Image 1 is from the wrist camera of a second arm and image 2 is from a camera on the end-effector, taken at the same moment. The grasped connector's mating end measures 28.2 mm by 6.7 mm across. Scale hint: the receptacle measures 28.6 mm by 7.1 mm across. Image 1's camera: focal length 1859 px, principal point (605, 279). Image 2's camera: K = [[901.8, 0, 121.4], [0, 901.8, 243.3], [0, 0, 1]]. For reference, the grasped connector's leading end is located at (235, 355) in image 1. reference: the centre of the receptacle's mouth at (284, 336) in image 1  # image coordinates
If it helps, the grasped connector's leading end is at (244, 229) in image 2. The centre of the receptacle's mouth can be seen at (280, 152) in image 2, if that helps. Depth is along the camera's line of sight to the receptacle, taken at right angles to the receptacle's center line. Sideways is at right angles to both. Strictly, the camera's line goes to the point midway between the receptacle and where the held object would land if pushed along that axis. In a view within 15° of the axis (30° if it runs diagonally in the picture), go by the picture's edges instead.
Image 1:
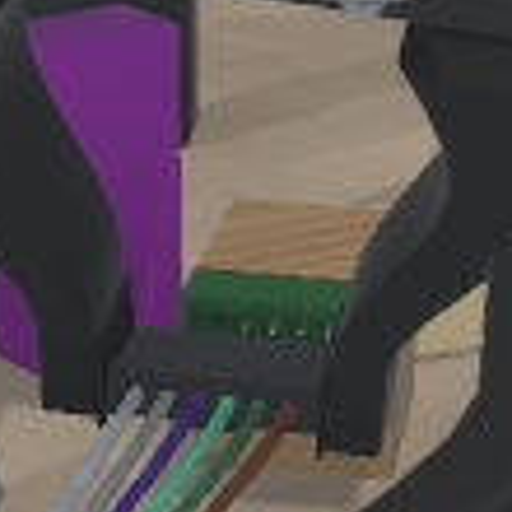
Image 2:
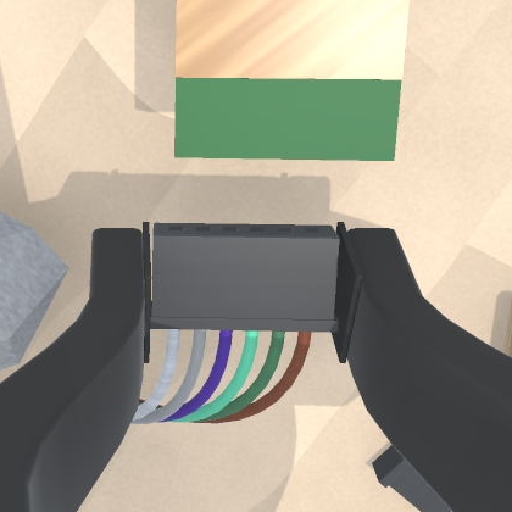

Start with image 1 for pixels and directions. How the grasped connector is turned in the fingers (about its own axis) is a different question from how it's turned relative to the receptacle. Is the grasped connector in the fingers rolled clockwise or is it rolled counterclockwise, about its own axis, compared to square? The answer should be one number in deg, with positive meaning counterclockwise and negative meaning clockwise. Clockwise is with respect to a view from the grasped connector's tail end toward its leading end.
3
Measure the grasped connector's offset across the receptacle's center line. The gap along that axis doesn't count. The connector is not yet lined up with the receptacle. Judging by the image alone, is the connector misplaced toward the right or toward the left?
Toward the left
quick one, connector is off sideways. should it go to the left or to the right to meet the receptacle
to the right
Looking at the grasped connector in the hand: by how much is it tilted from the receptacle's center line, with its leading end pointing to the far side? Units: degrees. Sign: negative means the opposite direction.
0
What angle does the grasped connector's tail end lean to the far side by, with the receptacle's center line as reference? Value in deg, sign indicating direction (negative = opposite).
0
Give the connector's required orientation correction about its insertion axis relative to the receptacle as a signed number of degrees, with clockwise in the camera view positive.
-2°
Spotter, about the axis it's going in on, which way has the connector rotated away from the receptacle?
Clockwise
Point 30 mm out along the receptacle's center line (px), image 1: (246, 425)
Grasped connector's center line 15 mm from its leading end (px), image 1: (213, 399)
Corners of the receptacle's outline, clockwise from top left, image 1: (189, 307), (379, 322), (377, 365), (189, 350)
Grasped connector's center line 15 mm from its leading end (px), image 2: (240, 319)
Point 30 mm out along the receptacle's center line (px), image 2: (270, 333)
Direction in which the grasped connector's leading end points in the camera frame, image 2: [0.00, -0.95, -0.30]
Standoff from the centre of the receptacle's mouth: 11.8 mm
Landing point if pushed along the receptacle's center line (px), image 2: (247, 154)
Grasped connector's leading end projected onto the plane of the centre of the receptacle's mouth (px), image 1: (250, 323)
